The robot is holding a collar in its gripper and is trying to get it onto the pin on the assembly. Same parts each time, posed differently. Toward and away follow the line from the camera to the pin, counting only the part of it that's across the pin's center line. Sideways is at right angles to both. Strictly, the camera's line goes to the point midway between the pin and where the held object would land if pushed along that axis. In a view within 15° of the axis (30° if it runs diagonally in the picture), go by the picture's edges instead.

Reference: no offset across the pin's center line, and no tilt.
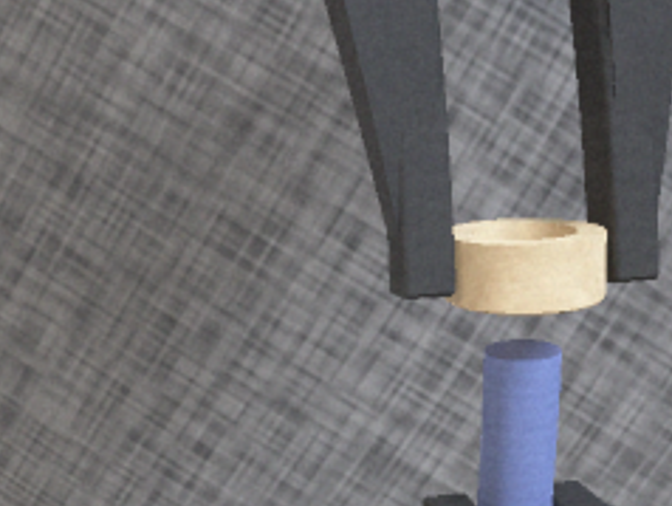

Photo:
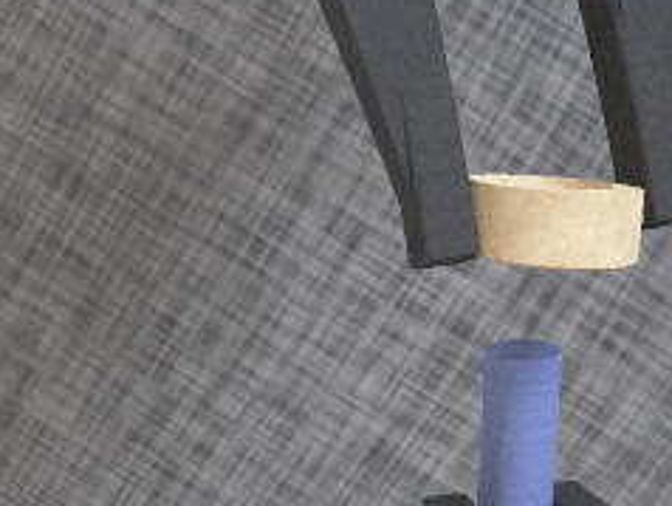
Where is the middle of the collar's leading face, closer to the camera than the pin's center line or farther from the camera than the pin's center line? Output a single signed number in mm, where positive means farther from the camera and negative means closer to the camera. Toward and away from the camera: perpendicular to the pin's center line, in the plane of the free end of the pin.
-8
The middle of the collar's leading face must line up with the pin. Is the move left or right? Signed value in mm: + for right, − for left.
-3
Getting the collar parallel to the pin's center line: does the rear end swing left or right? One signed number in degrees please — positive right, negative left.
-5.0

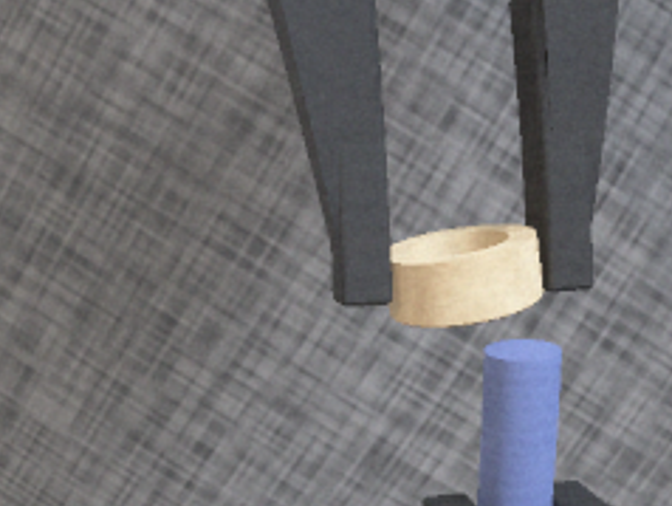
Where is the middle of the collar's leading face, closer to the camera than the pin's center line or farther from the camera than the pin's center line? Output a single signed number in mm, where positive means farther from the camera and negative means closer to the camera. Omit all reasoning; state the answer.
5
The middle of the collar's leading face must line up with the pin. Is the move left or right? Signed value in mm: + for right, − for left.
7
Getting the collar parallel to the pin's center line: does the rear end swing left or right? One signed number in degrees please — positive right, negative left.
7.4

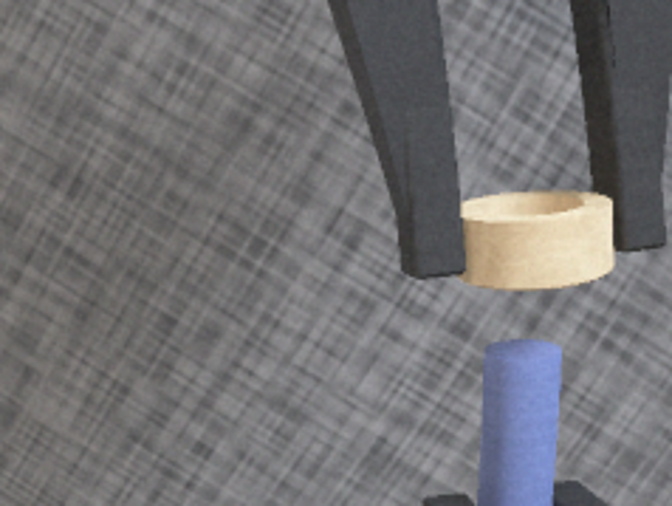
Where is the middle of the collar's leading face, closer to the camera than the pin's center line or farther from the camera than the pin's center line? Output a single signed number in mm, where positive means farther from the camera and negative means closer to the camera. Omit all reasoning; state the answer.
2
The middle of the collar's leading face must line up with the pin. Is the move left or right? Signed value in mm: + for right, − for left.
-1
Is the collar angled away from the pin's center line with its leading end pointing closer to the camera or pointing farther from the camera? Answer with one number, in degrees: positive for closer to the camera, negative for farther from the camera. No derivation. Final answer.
-2.8
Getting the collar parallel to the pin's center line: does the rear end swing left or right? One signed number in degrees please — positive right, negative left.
2.2
